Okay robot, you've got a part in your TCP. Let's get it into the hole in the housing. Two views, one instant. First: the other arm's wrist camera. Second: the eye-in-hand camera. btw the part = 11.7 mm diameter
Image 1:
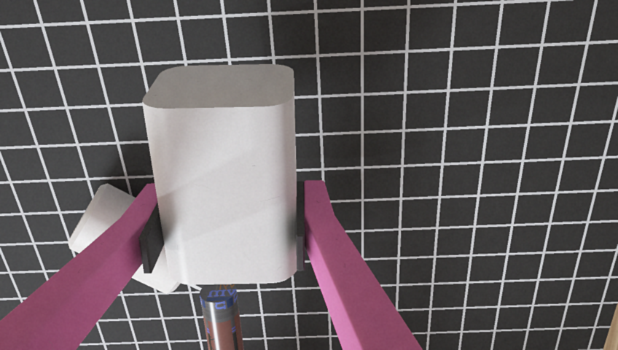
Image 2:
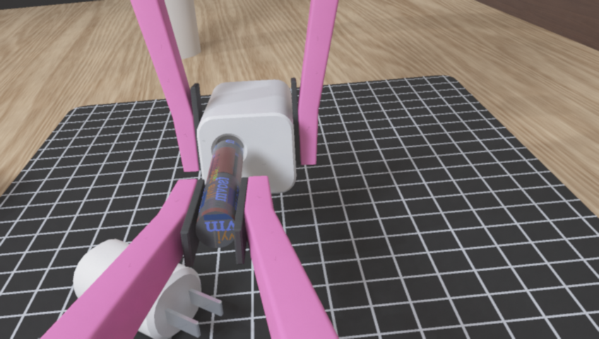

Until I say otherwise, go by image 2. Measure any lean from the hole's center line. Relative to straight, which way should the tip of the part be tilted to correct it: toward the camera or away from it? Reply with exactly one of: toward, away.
toward
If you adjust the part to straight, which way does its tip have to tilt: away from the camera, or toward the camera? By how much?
Toward the camera, 2 degrees
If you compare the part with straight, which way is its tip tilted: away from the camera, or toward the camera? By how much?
Away from the camera, 2 degrees
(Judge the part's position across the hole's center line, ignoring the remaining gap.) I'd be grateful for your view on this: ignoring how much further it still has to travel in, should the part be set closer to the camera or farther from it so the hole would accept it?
farther
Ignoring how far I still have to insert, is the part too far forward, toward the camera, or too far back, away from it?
It's too far forward.
